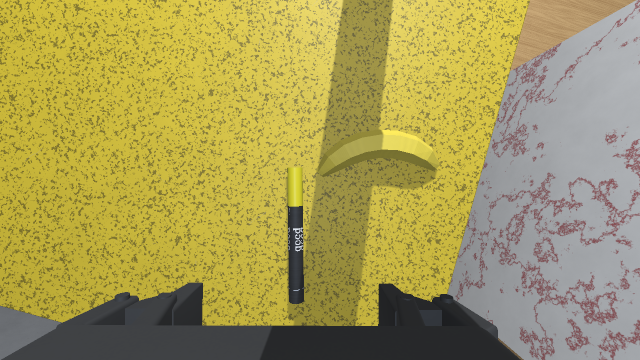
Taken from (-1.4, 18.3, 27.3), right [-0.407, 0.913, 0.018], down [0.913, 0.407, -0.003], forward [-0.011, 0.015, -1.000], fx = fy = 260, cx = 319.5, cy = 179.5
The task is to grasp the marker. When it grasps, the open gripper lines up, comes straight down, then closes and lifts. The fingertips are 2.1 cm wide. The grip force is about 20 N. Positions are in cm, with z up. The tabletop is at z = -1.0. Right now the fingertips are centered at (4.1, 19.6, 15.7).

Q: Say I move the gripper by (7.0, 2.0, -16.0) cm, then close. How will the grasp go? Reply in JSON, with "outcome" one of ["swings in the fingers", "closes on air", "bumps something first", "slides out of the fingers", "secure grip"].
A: {"outcome": "secure grip"}

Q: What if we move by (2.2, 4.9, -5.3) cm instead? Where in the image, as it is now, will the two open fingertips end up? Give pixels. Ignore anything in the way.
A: (293, 328) and (413, 329)

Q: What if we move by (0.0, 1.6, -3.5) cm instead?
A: (254, 288) and (389, 289)
